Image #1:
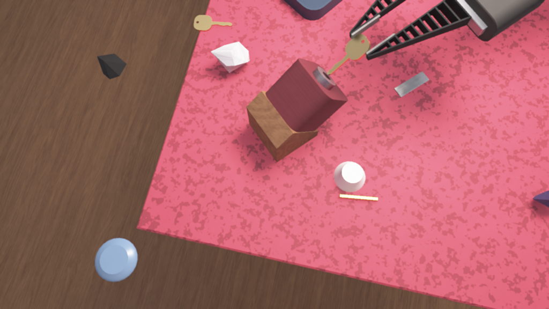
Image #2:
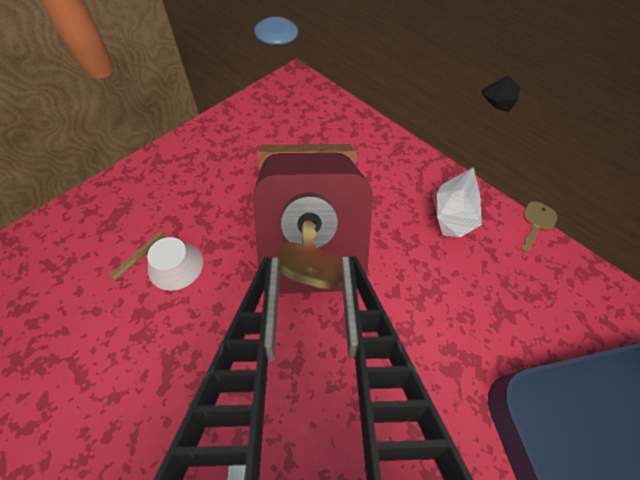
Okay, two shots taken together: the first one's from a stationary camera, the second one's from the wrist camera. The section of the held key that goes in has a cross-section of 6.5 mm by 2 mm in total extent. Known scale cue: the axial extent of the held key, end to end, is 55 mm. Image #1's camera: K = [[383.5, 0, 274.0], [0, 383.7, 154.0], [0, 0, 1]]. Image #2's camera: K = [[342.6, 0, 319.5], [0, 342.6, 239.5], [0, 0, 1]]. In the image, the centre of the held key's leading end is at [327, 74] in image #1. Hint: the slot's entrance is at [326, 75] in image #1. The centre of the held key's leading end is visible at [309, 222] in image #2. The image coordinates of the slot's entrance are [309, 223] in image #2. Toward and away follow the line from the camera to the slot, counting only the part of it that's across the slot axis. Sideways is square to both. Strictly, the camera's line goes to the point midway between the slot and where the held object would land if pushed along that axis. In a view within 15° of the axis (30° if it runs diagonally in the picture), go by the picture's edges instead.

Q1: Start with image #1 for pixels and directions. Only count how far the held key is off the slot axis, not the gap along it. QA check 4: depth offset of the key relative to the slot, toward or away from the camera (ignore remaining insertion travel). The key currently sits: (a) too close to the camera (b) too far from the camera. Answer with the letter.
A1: a
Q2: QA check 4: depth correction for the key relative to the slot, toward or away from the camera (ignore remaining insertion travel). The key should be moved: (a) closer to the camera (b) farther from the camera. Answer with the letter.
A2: b
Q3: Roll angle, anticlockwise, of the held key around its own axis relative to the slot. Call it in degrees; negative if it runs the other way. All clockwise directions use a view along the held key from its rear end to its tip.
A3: -18.7
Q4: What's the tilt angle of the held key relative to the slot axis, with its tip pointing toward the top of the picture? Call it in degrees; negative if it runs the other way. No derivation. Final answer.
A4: 2.6
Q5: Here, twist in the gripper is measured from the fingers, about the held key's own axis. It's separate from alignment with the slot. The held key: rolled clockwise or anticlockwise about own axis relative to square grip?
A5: Clockwise
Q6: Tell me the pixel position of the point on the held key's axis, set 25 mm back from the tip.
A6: [345, 58]
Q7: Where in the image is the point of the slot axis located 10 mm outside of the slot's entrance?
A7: [333, 69]
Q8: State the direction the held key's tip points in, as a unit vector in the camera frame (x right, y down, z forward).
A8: [-0.68, 0.57, 0.45]
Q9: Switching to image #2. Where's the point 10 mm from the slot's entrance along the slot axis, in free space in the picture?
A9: [310, 231]
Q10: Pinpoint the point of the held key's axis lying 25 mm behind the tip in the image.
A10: [309, 244]
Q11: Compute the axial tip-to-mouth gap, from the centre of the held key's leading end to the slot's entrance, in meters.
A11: 0.0026
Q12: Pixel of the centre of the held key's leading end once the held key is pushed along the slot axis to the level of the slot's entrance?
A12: [309, 221]
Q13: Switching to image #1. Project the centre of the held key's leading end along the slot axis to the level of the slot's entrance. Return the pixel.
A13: [326, 75]
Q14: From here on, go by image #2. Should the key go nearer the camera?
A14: No
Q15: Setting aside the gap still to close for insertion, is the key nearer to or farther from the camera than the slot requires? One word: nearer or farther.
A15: nearer
